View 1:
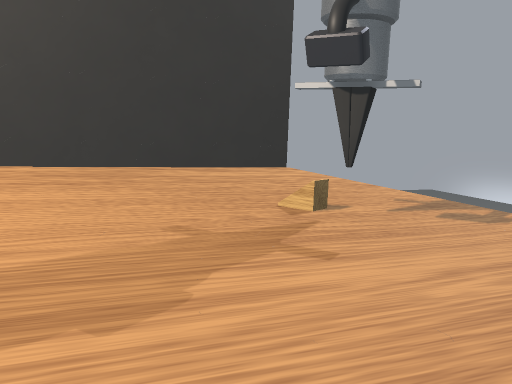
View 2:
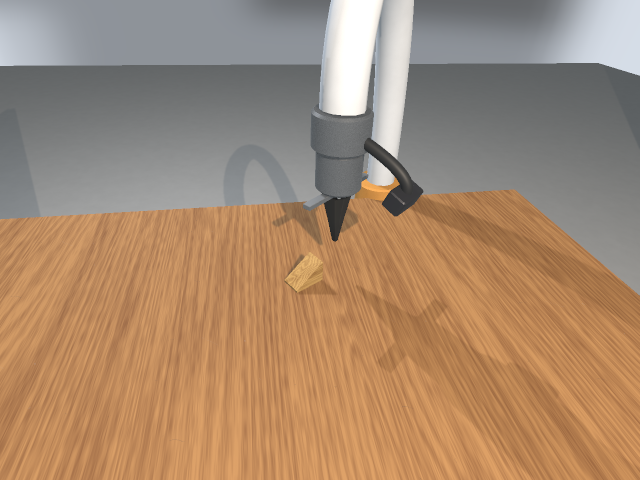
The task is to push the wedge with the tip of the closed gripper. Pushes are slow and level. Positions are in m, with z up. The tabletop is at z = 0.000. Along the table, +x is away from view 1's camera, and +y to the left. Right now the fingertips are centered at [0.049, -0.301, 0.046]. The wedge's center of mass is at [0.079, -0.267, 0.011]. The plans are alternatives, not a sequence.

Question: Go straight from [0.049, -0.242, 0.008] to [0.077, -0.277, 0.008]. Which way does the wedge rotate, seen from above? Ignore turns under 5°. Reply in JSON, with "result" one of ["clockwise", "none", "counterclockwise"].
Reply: {"result": "counterclockwise"}

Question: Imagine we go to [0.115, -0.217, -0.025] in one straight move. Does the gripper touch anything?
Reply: Yes

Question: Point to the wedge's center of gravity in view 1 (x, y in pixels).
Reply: [307, 197]
